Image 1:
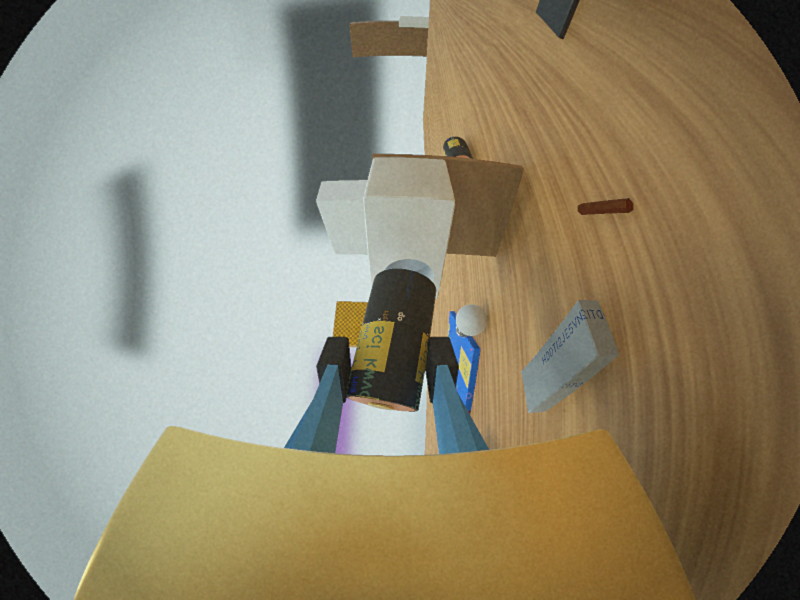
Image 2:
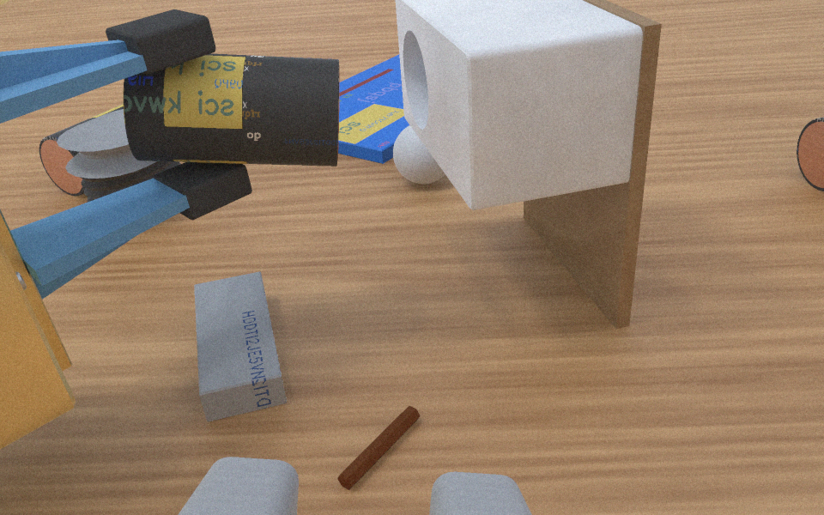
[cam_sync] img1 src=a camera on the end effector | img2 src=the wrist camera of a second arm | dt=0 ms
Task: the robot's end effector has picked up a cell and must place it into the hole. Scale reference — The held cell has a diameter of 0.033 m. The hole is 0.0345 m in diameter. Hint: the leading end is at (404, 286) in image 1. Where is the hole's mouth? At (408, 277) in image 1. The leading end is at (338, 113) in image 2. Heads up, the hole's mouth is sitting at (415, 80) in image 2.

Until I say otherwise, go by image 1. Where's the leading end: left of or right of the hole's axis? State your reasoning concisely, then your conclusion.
Leading end at (404, 286), hole at (408, 277)
Gap along the axis ≈ 32.2 mm
Pushed straight in, it lands at (405, 245)
Its miss has a component of 3.1 px left
Scale that way ≈ 1.59 px/mm
Offset = 3.1 / 1.59 = 1.9 mm
So: Left
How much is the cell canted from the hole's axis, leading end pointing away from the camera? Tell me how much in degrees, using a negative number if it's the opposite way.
-9
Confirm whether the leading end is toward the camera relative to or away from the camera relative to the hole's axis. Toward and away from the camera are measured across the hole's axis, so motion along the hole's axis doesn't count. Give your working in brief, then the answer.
Image 1: leading end at (404, 286), hole at (408, 277)
Image 2: leading end at (338, 113), hole at (415, 80)
Let g be the gap along the axis, d the offset away from image 1's camera, and s the offset to the right in image 1
s ≈ -2.0 mm
In image 1 it looks 4.7 mm out along the axis: 0.74 g + 0.67 d = 4.7
In image 2 it looks 25.2 mm out along the axis: 0.98 g + 0.21 d + 0.07 s = 25.2
Solving: g = 31.9 mm, d = -28.2 mm
So: Toward
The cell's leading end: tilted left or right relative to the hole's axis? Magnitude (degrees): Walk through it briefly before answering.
Leading end at (404, 286)
50 mm back along its center line: (386, 381)
If it were straight, that would be at (402, 377)
The difference has a component of 16.4 px left
At about 2.3 px/mm, that's 16.4 / 2.3 = 7.1 mm
Its back end leans asin(7.1 / 50) = 8° that way, so its leading end points right
So: Right, 8°
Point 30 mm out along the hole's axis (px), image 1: (407, 314)
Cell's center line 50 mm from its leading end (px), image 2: (174, 107)
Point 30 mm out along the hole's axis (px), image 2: (332, 92)
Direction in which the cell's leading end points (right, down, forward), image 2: [0.99, 0.01, 0.11]
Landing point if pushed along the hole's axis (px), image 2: (437, 98)
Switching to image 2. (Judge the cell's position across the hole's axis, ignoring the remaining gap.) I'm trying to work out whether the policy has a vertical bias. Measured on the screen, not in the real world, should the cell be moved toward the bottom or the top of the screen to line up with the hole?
Top
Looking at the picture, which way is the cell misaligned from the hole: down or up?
Down
